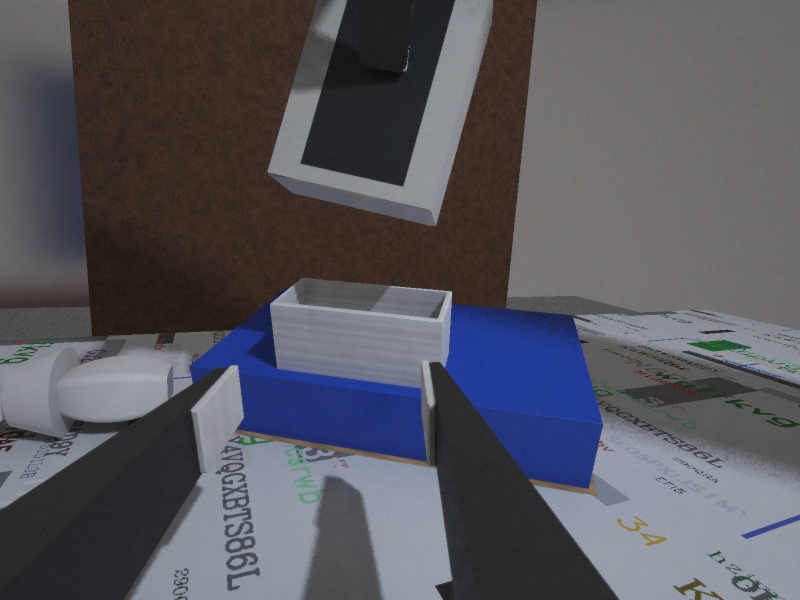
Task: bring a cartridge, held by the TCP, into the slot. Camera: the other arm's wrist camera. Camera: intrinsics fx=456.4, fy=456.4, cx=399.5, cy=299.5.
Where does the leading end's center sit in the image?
(354, 201)
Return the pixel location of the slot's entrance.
(364, 297)
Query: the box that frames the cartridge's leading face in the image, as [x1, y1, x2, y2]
[269, 174, 433, 226]
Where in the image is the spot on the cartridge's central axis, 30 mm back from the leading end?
(380, 106)
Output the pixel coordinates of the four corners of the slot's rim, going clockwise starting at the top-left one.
(276, 301), (303, 279), (447, 292), (437, 318)
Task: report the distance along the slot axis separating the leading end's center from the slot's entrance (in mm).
32 mm
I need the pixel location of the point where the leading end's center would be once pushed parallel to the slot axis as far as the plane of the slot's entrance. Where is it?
(357, 298)
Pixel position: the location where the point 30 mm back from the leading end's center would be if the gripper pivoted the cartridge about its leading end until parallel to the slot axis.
(350, 91)
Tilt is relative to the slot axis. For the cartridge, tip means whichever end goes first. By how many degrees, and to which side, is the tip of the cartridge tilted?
17.2° to the left
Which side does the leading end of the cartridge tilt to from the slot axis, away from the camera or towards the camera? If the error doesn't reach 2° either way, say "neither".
Towards
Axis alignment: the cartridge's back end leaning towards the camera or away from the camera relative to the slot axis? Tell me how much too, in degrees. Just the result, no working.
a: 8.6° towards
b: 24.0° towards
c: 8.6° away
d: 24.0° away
d
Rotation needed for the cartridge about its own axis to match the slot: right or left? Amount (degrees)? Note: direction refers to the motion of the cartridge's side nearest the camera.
0.0°
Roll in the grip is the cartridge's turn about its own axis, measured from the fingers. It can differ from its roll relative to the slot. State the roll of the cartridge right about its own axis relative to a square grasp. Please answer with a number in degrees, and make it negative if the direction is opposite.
-6.9
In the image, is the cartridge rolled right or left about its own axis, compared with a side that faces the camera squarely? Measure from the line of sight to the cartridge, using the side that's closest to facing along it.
Left
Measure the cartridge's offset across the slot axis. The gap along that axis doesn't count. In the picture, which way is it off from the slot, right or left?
left
